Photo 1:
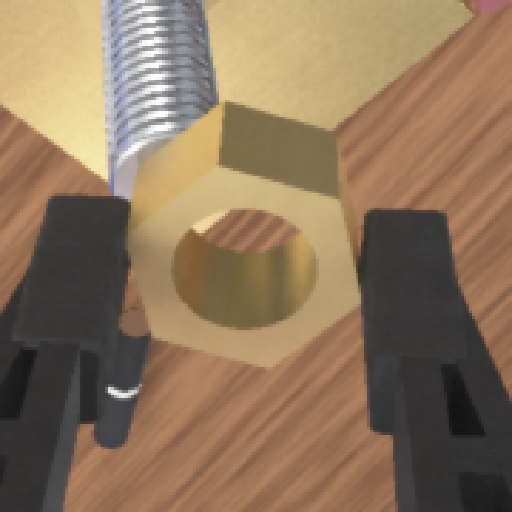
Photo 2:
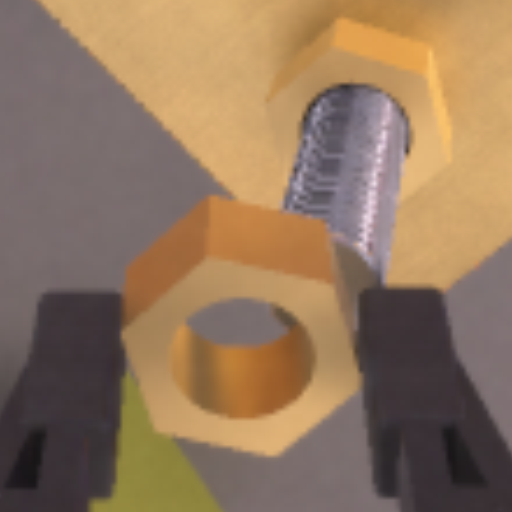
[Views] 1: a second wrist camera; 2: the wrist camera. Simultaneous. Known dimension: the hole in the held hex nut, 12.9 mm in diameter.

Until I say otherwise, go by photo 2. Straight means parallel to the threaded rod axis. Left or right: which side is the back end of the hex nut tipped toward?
Right

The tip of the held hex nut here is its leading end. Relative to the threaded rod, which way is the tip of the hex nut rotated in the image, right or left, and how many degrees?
Left, 11 degrees

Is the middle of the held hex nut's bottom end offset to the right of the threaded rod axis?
No

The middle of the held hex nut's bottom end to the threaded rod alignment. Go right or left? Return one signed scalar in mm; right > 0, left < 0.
7

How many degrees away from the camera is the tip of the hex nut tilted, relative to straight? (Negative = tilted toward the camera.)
-3°
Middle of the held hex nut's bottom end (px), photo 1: (248, 196)
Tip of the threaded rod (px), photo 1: (170, 182)
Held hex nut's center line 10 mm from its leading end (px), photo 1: (244, 268)
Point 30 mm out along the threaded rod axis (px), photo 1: (198, 464)
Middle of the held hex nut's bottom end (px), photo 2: (241, 291)
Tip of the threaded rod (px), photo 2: (321, 289)
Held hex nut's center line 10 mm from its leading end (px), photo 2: (242, 358)
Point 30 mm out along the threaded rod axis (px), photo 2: (278, 484)
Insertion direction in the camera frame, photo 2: [0.19, -0.27, 0.94]
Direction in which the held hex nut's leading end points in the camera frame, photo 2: [0.02, -0.37, 0.93]
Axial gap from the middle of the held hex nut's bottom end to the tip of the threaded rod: 2 mm
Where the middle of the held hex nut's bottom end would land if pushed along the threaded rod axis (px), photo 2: (244, 279)
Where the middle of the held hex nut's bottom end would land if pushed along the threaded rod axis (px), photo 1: (246, 180)

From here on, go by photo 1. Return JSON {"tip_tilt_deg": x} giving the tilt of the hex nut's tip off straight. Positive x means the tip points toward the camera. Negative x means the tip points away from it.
{"tip_tilt_deg": -7}

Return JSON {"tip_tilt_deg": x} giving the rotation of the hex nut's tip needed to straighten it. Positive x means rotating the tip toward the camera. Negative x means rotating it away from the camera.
{"tip_tilt_deg": 7}

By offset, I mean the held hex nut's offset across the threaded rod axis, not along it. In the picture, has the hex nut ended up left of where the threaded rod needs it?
No

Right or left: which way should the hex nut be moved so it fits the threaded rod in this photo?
left
